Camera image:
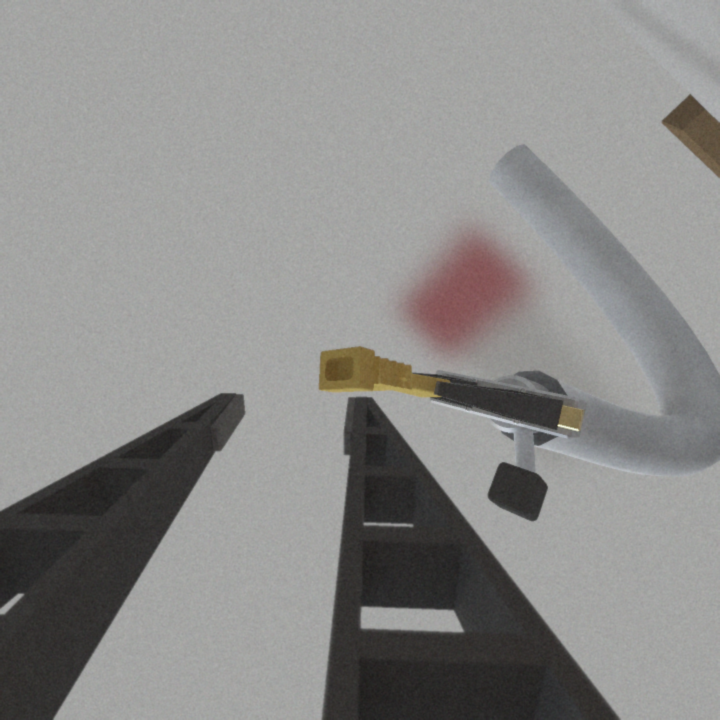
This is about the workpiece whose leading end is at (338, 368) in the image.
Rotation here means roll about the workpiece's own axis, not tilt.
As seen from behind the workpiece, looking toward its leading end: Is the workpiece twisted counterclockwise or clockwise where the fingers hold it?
clockwise

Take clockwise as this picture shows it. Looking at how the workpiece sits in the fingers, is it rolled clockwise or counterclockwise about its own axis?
counterclockwise

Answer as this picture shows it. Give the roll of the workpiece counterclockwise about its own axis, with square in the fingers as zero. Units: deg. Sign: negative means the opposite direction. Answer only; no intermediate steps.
+13.9
